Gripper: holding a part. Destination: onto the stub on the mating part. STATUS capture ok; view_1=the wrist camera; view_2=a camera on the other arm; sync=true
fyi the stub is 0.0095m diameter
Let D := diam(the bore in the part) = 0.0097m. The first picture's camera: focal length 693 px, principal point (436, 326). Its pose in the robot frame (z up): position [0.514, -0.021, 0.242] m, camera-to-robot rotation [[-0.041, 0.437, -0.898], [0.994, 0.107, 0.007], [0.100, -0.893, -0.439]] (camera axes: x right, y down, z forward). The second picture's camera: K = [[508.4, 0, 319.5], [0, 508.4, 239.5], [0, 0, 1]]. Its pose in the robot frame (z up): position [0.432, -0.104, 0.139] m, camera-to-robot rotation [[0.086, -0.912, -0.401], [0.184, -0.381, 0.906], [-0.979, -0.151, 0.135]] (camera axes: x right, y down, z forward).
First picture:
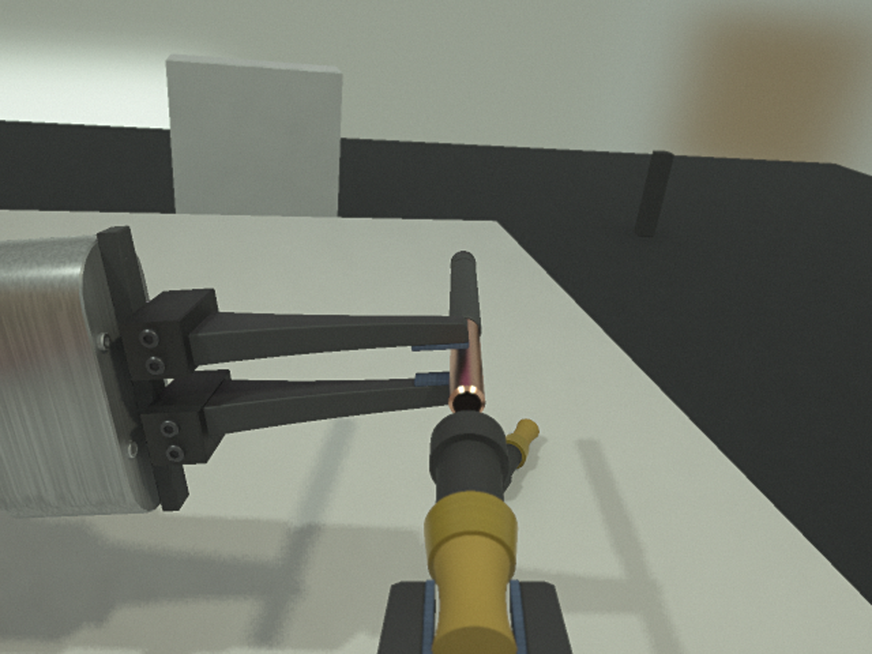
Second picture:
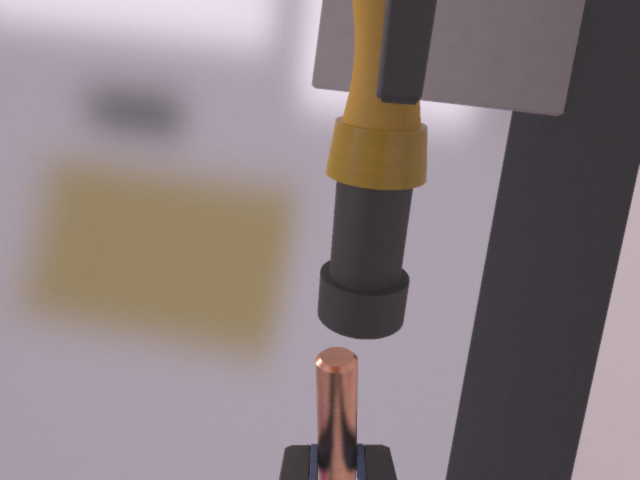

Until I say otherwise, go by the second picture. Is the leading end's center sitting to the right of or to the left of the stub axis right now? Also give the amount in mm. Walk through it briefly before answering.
Leading end at (360, 315), stub at (336, 356)
Gap along the axis ≈ 10.5 mm
Pushed straight on, it lands at (359, 356)
Its miss has a component of 22.8 px to the right
Scale that way ≈ 4.49 px/mm
Offset = 22.8 / 4.49 = 5.1 mm
Answer: Right, 5.1 mm
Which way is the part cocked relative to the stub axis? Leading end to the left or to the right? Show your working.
Leading end at (360, 315)
30 mm back along its center line: (374, 181)
If it were straight, that would be at (362, 180)
The difference has a component of 12.4 px to the right
At about 5.22 px/mm, that's 12.4 / 5.22 = 2.4 mm
Its back end leans asin(2.4 / 30) = 5° that way, so its leading end points to the left
Answer: Left
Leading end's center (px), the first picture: (468, 442)
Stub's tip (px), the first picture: (467, 404)
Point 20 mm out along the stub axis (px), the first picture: (468, 443)
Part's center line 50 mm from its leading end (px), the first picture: (472, 601)
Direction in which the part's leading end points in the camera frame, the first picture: [0.03, -0.42, 0.91]
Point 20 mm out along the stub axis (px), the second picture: (336, 276)
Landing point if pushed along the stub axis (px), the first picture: (467, 422)
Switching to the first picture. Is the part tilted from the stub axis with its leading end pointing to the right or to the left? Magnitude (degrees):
0 degrees
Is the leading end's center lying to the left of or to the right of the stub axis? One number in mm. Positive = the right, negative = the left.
0.0
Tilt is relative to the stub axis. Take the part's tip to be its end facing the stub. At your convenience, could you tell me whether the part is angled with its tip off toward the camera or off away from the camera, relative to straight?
Toward
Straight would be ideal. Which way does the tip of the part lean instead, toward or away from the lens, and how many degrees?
Toward the lens, 5°
